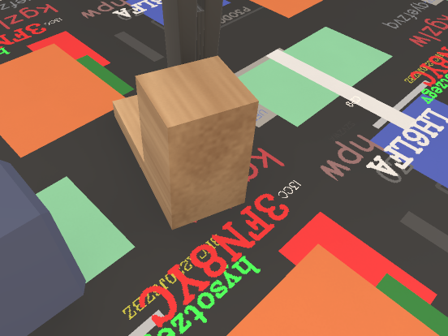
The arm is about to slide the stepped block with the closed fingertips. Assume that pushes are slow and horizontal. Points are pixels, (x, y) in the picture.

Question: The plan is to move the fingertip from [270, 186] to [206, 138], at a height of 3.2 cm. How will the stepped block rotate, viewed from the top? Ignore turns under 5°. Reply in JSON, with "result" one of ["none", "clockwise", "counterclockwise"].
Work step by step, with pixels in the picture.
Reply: In the picture, it goes mostly left.
The center of mass is at [186, 140]. Projected to the push's height, it's at [186, 125].
The push's line passes through the center of mass.
Pushing left, through the center of mass, slides it with almost no turn.
Answer: {"result": "none"}
